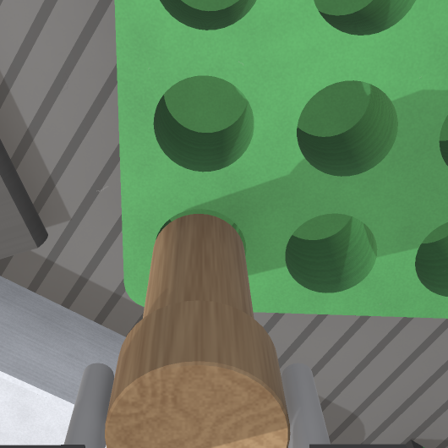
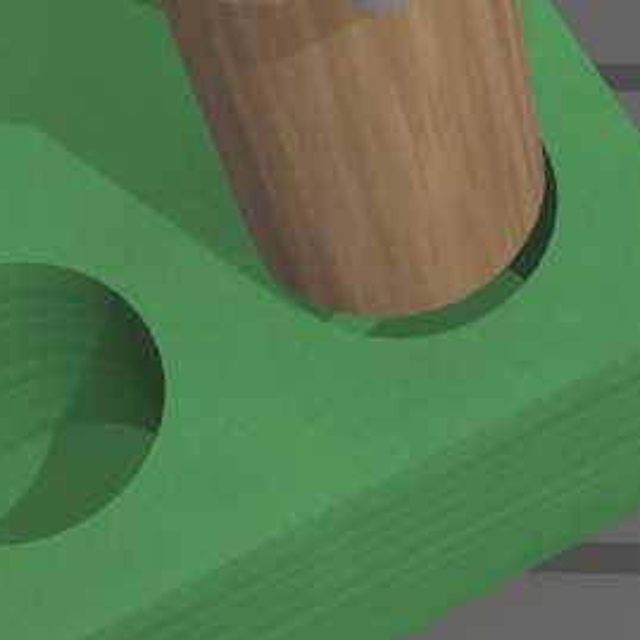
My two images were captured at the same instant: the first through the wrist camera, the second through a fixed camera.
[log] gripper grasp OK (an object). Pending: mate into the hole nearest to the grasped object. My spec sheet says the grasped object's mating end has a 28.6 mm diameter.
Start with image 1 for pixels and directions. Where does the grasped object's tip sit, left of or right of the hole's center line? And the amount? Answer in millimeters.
left, 0.4 mm
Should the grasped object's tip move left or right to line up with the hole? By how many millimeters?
right, 0.4 mm
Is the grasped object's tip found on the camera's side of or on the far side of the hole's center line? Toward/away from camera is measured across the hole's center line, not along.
camera's side
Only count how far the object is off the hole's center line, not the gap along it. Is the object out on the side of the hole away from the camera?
No
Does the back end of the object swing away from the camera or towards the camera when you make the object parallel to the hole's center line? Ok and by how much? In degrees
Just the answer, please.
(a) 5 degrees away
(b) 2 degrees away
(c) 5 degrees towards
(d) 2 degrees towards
b
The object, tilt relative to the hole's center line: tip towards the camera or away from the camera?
away
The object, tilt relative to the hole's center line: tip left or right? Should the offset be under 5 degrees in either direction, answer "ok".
ok
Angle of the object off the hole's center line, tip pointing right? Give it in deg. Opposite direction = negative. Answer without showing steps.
-1
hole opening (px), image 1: [200, 250]
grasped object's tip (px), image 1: [198, 255]
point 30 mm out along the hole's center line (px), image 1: [197, 304]
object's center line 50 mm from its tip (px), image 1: [198, 356]
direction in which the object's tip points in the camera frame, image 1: [-0.02, -0.39, 0.92]
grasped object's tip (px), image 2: [392, 182]
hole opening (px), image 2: [404, 201]
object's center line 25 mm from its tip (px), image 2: [351, 28]
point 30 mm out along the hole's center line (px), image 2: [371, 20]
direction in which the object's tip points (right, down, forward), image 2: [0.07, 0.38, 0.92]
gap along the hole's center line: 4.9 mm
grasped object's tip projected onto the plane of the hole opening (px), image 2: [397, 209]
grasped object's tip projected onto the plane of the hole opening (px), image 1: [199, 247]
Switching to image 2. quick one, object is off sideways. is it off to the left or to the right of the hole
to the left
